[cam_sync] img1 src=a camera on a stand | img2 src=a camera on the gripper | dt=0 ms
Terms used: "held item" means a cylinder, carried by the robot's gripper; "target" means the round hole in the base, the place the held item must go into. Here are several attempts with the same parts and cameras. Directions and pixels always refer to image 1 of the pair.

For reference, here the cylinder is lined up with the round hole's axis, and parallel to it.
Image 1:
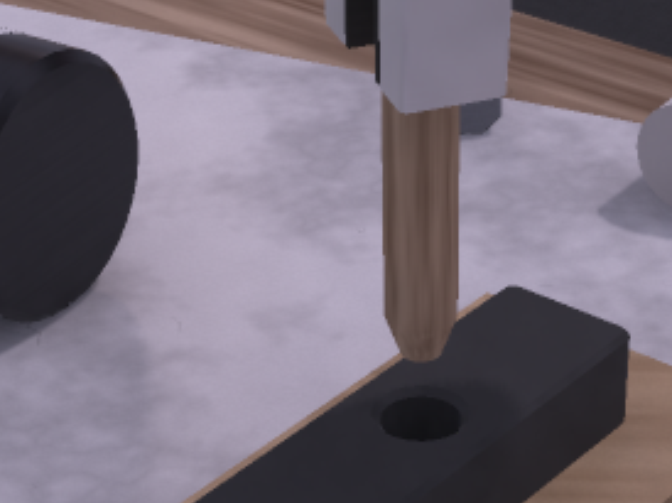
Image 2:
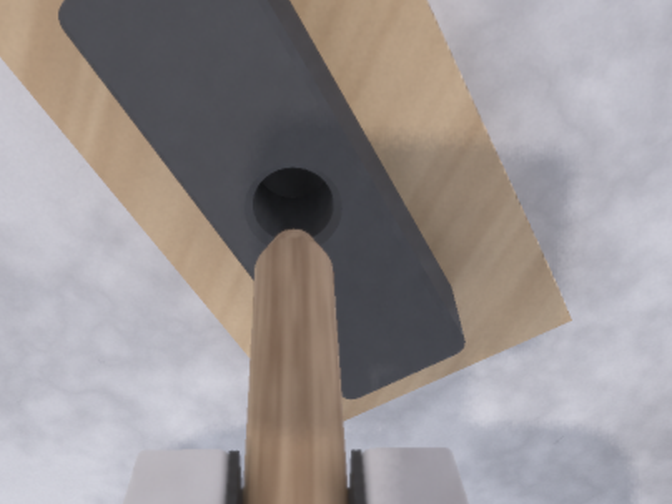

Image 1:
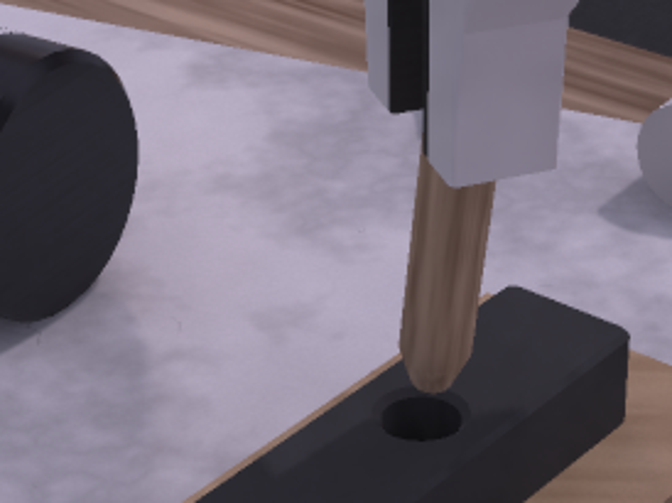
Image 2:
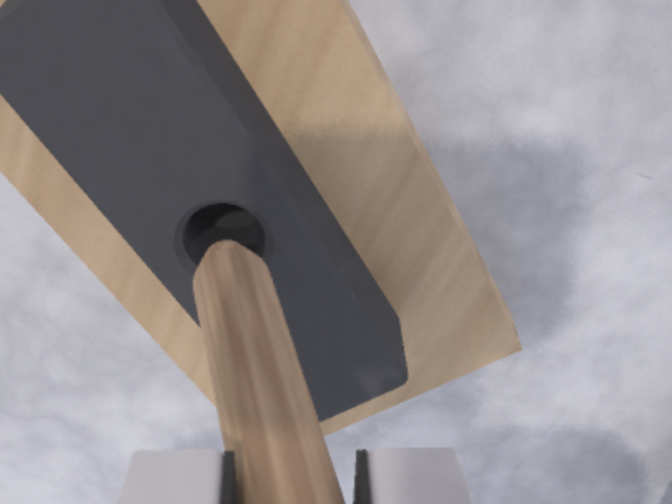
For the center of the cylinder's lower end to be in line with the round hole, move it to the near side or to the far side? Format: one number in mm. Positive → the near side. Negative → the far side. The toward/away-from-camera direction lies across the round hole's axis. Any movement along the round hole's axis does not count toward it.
0
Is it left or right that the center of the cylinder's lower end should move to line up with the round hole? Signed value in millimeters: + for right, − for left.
-2
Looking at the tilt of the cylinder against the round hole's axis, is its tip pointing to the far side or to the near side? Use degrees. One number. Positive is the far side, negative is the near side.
10
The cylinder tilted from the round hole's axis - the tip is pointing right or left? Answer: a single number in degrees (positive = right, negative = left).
-5
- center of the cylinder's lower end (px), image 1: (431, 378)
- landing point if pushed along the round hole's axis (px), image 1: (431, 413)
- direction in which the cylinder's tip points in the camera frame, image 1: [-0.09, 0.69, 0.72]

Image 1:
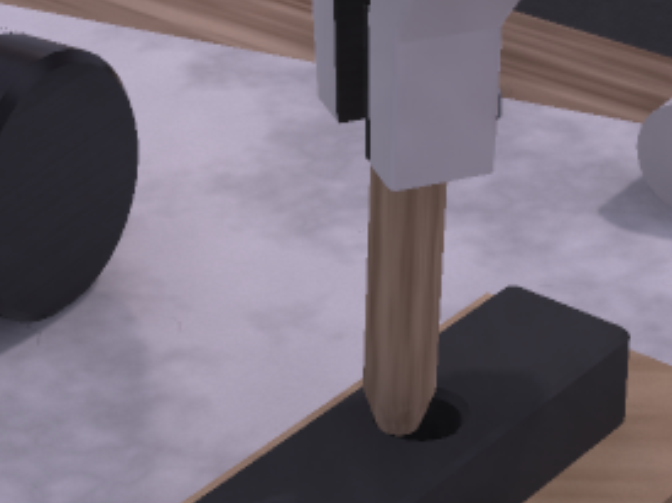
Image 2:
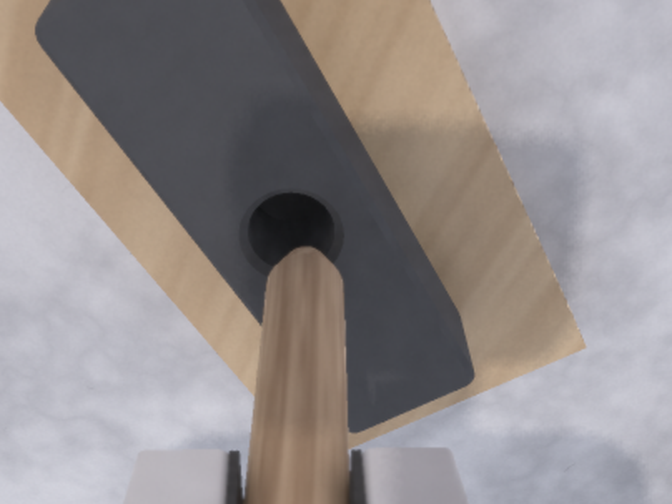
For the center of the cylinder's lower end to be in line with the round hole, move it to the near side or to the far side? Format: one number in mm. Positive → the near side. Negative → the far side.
-4
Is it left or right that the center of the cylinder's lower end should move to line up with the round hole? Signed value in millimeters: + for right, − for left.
4
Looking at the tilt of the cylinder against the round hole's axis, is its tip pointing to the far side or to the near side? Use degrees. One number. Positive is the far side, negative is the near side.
-3
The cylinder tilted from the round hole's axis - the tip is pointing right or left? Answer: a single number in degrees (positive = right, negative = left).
-3
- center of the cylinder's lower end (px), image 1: (397, 424)
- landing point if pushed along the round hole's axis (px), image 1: (397, 426)
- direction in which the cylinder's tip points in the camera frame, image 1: [-0.04, 0.83, 0.56]

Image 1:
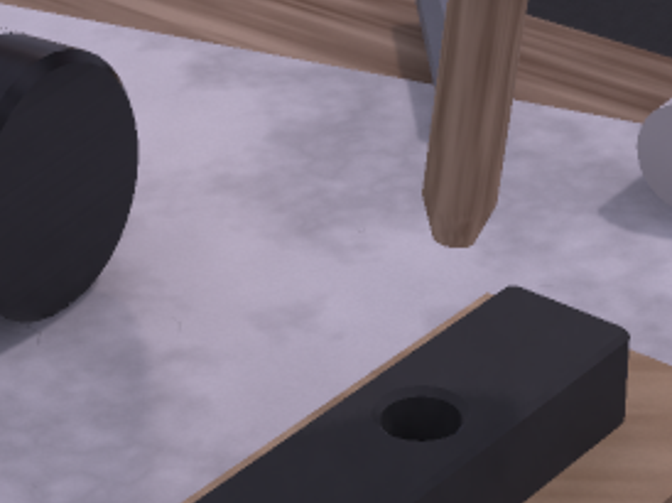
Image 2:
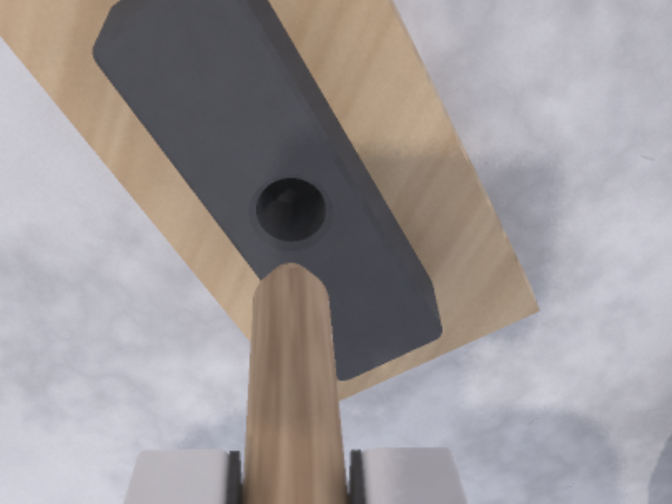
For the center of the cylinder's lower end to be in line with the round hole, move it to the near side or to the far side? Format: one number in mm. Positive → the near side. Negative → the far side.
2
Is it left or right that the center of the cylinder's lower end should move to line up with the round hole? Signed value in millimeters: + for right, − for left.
-5
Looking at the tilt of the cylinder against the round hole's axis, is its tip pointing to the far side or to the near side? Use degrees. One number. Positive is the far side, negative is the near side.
-2
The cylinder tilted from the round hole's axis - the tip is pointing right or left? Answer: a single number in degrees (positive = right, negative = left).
-7
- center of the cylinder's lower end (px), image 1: (453, 237)
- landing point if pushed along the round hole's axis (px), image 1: (452, 405)
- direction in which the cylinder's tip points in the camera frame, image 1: [-0.12, 0.81, 0.57]

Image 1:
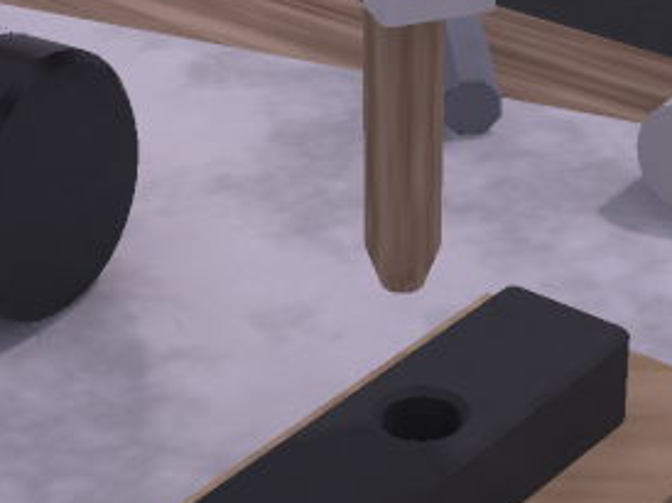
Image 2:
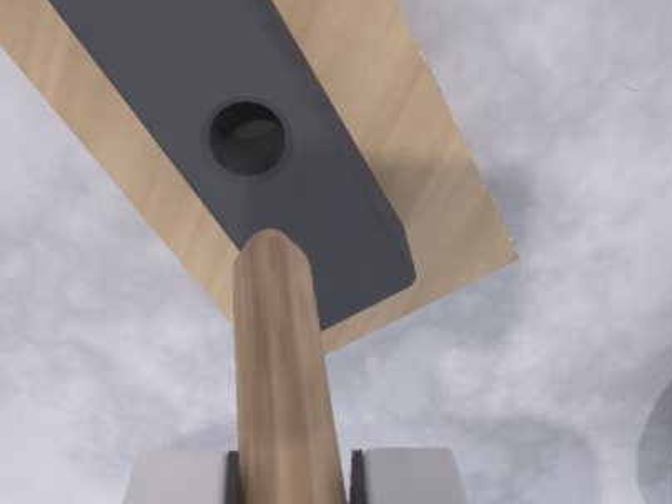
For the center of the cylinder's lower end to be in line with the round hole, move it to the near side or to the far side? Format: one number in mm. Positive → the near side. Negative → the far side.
-4
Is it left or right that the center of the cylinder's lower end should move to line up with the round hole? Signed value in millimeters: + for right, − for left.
3
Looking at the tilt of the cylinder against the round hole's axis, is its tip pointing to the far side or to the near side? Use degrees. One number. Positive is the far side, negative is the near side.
2
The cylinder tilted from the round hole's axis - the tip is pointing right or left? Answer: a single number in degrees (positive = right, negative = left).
-1
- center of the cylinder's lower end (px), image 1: (402, 281)
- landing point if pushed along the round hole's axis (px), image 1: (403, 428)
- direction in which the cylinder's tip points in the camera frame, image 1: [-0.01, 0.78, 0.63]
